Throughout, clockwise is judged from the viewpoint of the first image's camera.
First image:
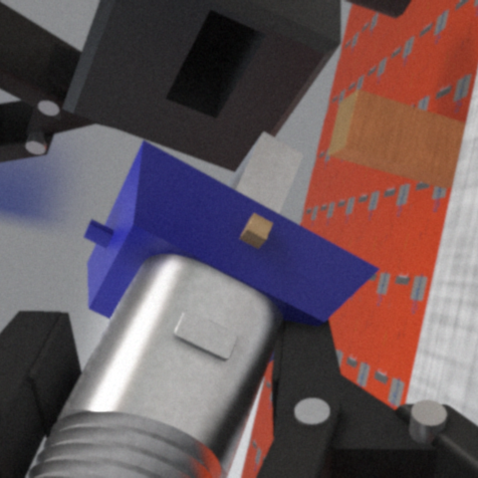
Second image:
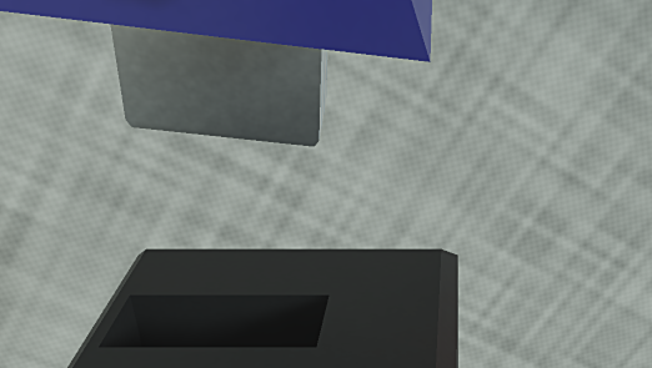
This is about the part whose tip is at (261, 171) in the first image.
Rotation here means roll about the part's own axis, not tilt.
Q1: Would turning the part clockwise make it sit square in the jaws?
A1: No
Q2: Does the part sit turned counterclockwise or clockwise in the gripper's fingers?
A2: Clockwise
